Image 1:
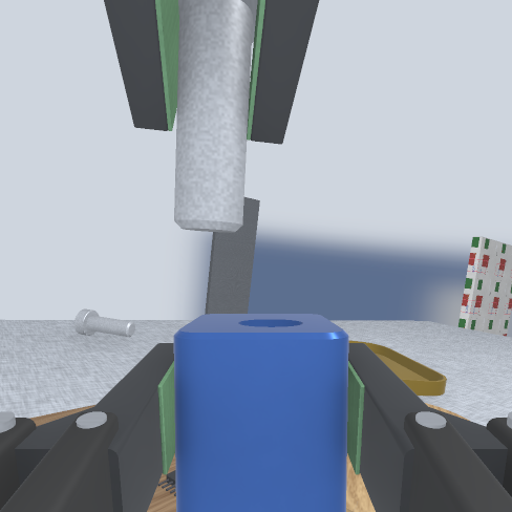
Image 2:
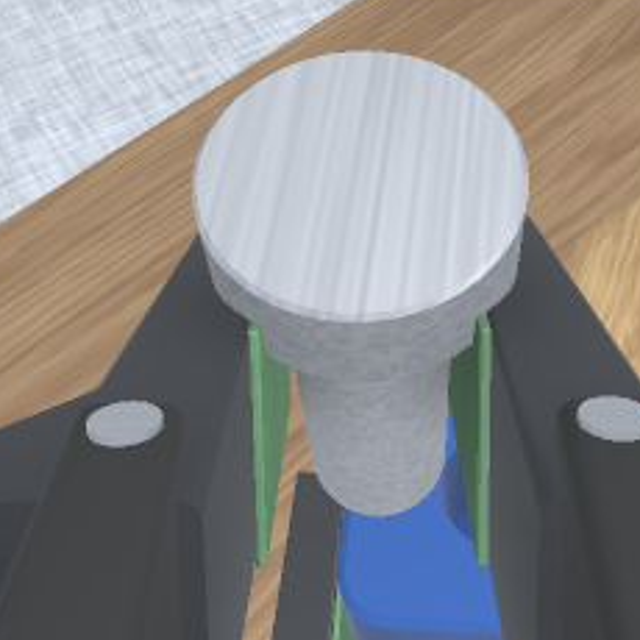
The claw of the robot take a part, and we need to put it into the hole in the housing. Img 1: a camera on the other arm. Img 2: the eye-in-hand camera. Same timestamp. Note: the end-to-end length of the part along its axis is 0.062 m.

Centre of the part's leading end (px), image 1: (208, 230)
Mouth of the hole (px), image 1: (270, 322)
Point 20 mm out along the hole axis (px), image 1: (270, 250)
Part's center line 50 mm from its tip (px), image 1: (216, 17)
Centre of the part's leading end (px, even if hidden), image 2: (379, 454)
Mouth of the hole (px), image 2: (500, 488)
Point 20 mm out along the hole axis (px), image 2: (501, 425)
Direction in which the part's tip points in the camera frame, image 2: [0.04, 0.65, 0.76]
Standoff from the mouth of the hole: 24.6 mm
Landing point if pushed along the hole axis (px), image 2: (392, 529)
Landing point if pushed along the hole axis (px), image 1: (209, 326)
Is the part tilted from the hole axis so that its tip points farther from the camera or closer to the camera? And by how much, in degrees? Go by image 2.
Farther, 4 deg
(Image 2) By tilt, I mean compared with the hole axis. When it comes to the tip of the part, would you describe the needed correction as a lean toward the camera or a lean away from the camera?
Toward
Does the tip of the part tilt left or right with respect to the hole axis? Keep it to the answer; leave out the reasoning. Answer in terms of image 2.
Left
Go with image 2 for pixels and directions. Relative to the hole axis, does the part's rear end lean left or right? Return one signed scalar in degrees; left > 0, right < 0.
-3
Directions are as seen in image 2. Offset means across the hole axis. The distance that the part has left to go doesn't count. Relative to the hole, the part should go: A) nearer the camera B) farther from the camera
B
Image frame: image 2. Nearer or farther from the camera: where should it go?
farther
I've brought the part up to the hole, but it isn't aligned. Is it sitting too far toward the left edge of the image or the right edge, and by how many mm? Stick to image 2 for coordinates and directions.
The left edge, 16.7 mm
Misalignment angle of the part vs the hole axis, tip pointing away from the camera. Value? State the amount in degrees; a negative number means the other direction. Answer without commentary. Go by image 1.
4
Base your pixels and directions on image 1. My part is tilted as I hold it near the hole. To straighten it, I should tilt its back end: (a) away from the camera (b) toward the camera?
a
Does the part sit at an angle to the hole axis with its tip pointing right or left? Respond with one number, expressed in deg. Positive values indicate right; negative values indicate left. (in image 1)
-3
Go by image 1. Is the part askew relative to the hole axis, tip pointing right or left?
Left
